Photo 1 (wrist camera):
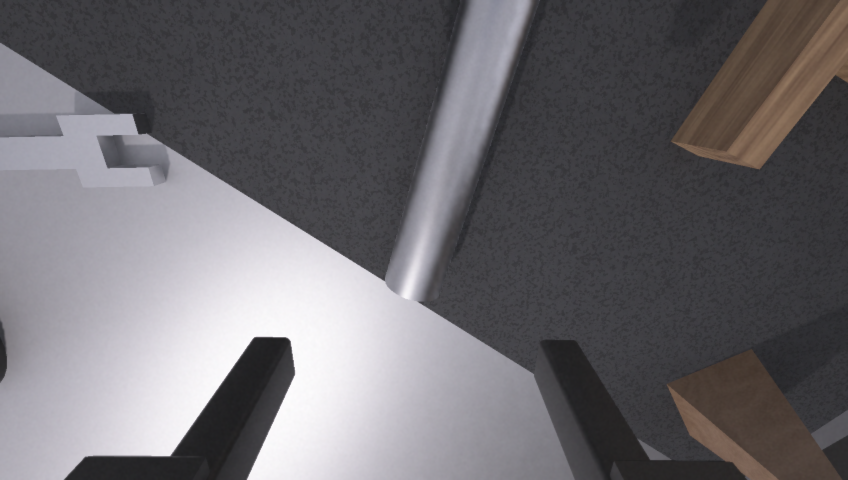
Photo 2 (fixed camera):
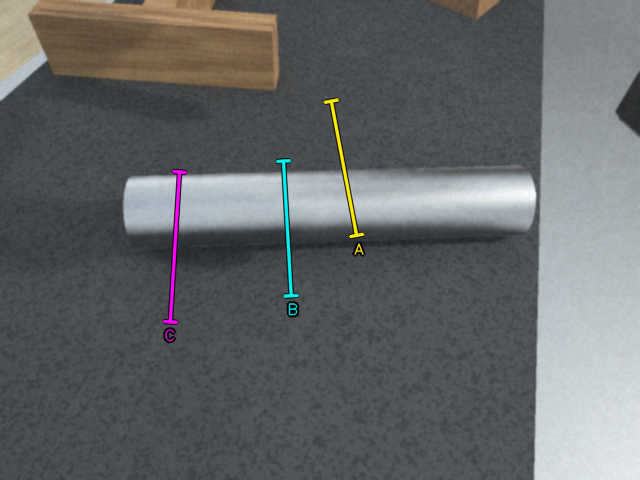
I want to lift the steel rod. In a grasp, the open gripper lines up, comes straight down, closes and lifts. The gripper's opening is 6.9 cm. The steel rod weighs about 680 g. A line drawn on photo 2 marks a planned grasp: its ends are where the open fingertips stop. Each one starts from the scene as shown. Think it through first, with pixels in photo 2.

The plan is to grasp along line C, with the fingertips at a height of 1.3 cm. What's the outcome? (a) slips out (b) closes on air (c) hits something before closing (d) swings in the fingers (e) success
Open fingertips: (179, 172) and (170, 321)
Way in: clear.
The fingers overlap it by 1.4 cm from their tips.
Width at the pads: 2.6 cm
Once gripped, the pads press on it about 5° from head-on.
Weight: about 680 g
Center of mass: (331, 206), 5.9 cm horizontally from the middle of where it's gripped
That's more twist than the pads can resist.
Answer: d

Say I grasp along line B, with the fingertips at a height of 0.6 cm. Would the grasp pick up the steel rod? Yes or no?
Open fingertips: (283, 161) and (291, 295)
Way in: clear.
The fingers overlap it by 2.1 cm from their tips.
Width at the pads: 2.7 cm
Once gripped, the pads press on it head-on.
Weight: about 680 g
Center of mass: (331, 206), 1.7 cm horizontally from the middle of where it's gripped
The pads can hold that.
Answer: Yes
